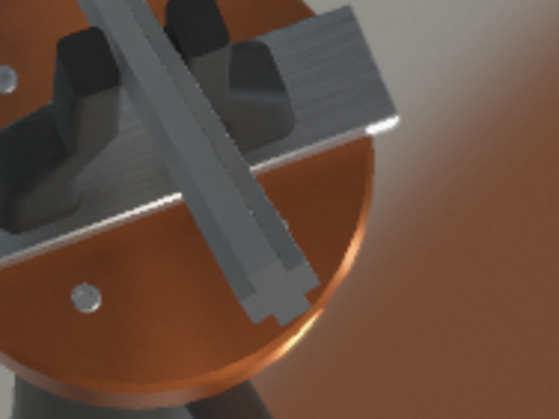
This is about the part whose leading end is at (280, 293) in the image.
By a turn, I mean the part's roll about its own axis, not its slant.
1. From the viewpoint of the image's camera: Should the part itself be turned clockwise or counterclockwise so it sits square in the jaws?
Clockwise
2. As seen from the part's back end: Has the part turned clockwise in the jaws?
Yes
